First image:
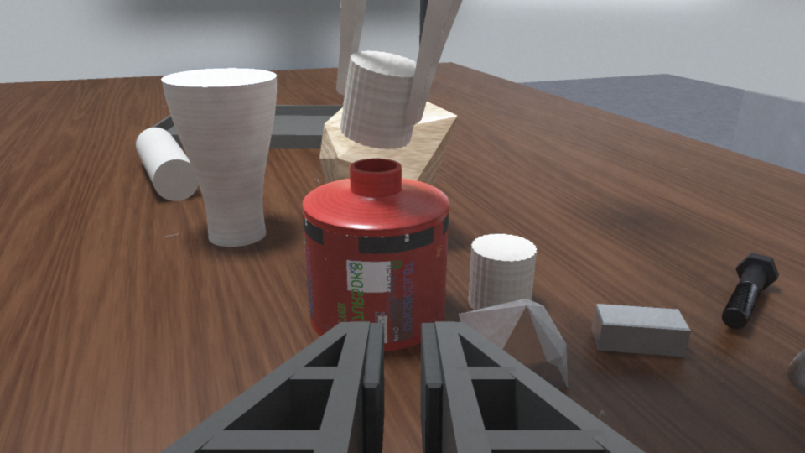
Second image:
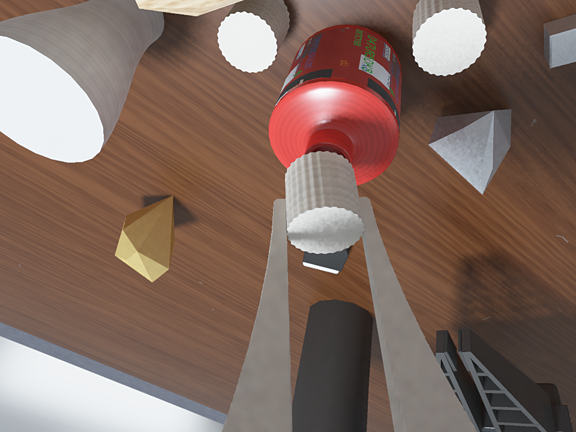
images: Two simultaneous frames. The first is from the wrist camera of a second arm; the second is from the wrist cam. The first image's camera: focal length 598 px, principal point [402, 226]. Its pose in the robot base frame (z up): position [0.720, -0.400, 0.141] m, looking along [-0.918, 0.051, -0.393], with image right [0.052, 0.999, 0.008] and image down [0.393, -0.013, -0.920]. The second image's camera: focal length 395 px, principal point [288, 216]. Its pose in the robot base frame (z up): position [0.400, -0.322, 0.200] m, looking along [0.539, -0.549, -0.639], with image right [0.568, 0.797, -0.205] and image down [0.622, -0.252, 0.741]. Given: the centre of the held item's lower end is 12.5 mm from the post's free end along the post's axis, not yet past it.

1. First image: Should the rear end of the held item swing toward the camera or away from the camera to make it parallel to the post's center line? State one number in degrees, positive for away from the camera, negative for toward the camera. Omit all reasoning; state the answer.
9

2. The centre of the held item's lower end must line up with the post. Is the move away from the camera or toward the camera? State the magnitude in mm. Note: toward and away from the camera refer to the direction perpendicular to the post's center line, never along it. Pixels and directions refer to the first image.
Toward, 2.7 mm

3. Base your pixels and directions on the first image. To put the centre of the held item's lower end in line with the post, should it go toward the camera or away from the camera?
Toward

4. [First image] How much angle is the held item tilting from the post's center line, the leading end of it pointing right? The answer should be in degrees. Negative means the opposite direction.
-10

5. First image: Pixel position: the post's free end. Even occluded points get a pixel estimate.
[375, 165]

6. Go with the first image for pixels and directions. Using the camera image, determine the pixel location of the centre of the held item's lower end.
[375, 133]

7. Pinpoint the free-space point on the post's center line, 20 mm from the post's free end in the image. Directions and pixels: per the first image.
[375, 116]

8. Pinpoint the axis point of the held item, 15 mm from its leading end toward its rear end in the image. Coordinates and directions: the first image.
[382, 97]

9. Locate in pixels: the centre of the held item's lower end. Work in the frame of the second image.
[319, 177]

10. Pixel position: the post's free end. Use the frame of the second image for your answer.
[327, 162]

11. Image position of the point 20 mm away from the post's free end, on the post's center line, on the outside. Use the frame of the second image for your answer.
[320, 194]

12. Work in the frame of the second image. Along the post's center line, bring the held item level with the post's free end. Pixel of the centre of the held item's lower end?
[323, 157]

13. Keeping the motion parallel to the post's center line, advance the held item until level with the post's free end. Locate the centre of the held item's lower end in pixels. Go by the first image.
[375, 163]

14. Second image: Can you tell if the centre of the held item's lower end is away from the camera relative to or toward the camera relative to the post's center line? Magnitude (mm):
Toward, 2.1 mm
